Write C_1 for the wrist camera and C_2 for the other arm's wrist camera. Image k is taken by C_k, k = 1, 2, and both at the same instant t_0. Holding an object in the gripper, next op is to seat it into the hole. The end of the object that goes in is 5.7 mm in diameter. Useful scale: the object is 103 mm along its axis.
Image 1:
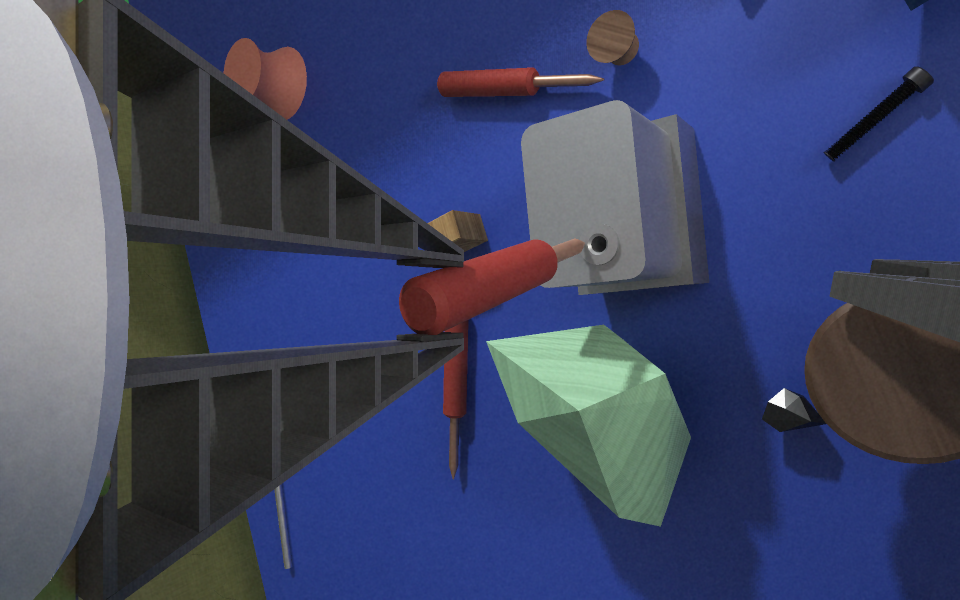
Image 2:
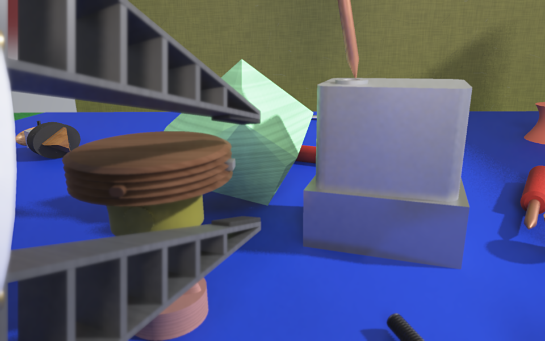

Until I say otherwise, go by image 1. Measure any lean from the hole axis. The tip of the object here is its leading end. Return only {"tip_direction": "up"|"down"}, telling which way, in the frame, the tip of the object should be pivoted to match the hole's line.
{"tip_direction": "down"}
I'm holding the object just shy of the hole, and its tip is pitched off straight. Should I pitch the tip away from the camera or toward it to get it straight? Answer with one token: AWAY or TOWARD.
TOWARD
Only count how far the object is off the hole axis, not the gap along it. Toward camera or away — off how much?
5.4 mm away from the camera.
